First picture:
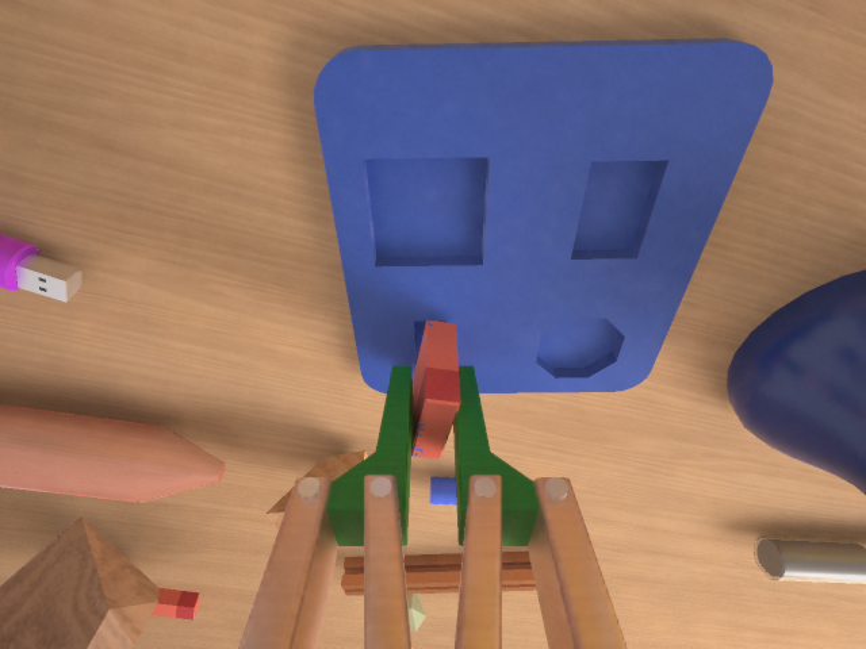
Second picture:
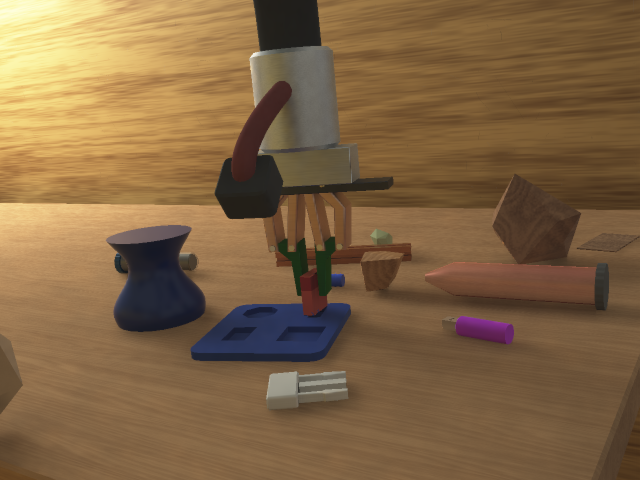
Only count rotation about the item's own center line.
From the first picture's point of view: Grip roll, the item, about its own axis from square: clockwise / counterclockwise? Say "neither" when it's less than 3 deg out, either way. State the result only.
Clockwise
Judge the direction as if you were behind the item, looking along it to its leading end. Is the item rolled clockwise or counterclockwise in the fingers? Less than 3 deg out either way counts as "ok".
Clockwise
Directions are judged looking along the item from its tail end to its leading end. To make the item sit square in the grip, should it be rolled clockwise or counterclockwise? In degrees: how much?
Counterclockwise, 11 deg
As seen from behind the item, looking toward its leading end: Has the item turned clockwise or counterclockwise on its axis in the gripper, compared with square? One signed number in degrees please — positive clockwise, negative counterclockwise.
11
